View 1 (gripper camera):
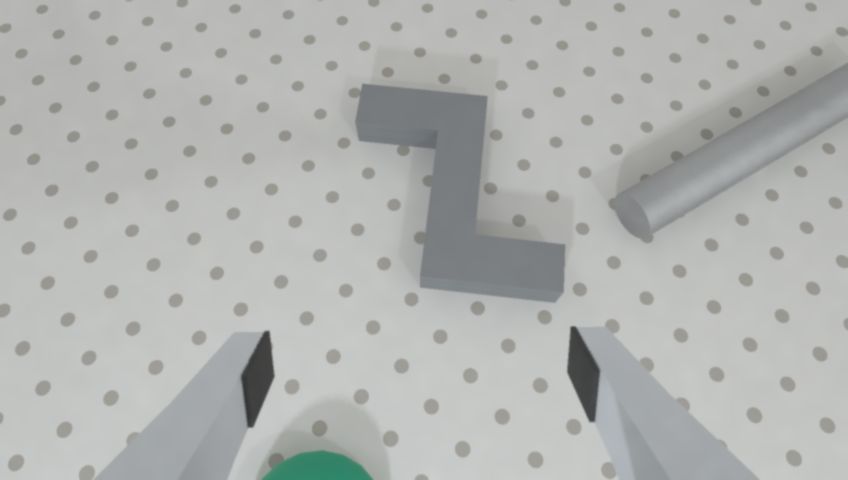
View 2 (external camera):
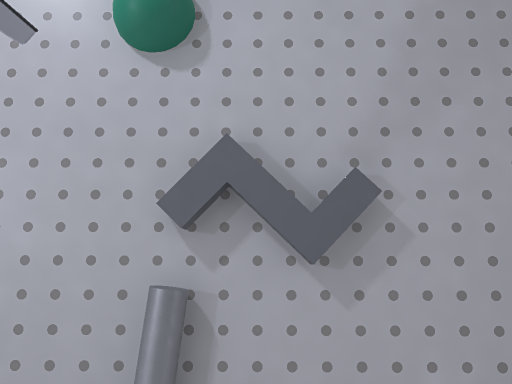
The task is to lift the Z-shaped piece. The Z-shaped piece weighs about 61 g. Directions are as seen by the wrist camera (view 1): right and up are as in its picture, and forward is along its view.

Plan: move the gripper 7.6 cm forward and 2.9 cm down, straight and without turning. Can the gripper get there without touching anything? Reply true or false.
true

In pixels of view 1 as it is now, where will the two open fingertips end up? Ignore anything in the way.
(328, 393) and (513, 391)

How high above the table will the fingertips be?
4.7 cm

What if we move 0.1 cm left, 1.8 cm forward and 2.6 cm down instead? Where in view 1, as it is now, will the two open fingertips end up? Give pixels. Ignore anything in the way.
(289, 443) and (547, 439)

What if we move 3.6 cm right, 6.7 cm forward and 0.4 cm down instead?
(431, 327) and (624, 324)

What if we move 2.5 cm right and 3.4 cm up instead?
(386, 200) and (681, 196)

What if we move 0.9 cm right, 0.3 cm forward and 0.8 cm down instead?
(314, 388) and (603, 383)
